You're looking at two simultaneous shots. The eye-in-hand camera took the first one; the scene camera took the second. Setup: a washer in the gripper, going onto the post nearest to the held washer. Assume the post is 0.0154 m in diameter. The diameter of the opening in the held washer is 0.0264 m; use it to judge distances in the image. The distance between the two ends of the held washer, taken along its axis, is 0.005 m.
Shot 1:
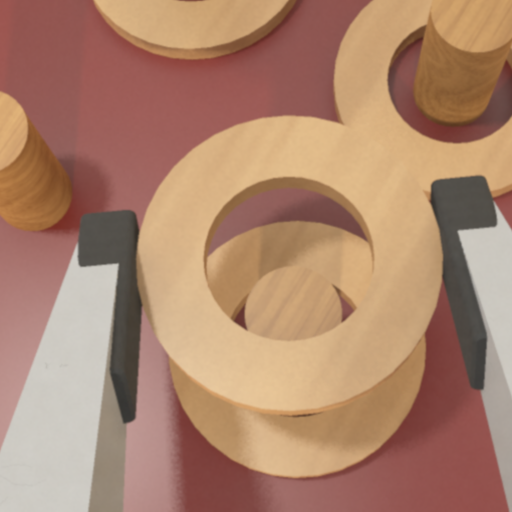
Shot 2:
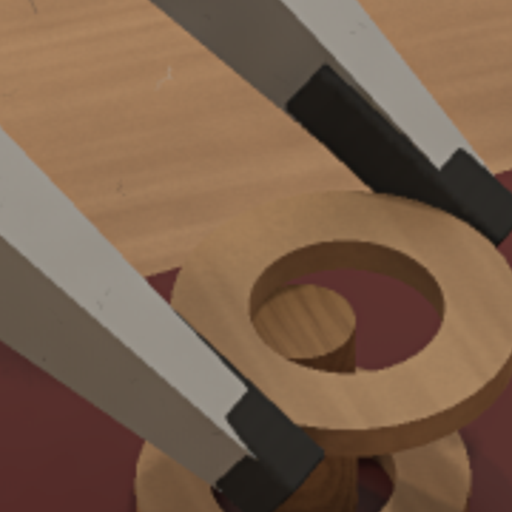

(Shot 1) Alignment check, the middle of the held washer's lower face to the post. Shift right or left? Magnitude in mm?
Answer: Right, 0.6 mm

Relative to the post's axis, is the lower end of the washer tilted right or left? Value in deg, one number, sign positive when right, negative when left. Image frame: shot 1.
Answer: 0

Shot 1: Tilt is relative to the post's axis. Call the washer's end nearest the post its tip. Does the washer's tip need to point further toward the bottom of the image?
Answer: No

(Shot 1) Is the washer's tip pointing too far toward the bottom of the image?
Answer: Yes

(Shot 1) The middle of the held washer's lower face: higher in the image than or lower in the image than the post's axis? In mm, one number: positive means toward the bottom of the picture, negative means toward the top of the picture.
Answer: -7.5

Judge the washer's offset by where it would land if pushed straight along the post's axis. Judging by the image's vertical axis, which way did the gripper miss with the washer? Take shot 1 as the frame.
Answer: Up
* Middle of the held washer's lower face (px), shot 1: (289, 266)
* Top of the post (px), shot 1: (293, 313)
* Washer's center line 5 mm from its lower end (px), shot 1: (288, 257)
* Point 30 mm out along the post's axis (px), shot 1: (288, 268)
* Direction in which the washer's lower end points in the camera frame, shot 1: [0.04, 0.31, 0.95]
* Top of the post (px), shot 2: (298, 321)
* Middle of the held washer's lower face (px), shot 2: (346, 334)
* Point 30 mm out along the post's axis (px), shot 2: (294, 150)
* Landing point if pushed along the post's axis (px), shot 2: (346, 339)
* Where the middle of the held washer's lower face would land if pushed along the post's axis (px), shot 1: (289, 267)
